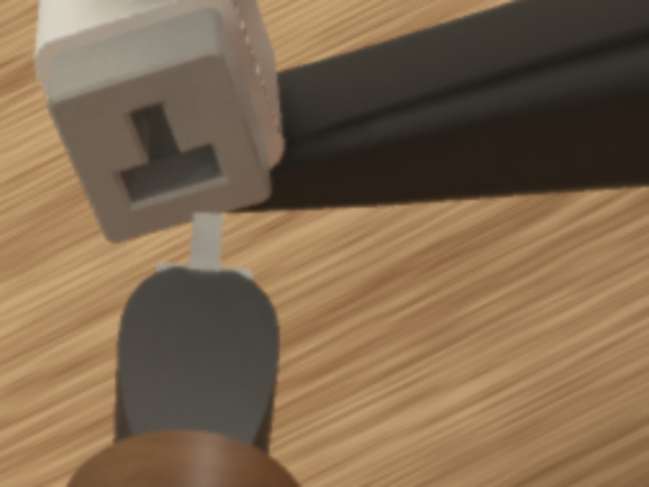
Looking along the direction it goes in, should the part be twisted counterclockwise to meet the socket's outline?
Yes.
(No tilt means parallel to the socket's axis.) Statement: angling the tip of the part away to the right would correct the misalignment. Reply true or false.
false
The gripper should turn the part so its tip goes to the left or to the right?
So the tip goes to the left.
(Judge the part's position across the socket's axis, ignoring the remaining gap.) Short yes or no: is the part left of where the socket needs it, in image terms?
No
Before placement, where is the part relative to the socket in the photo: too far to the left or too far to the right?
It's too far to the right.
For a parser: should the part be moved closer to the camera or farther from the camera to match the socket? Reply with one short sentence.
It should be moved closer to the camera.
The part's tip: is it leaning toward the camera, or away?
away
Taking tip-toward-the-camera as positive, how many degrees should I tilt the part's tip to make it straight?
5 degrees
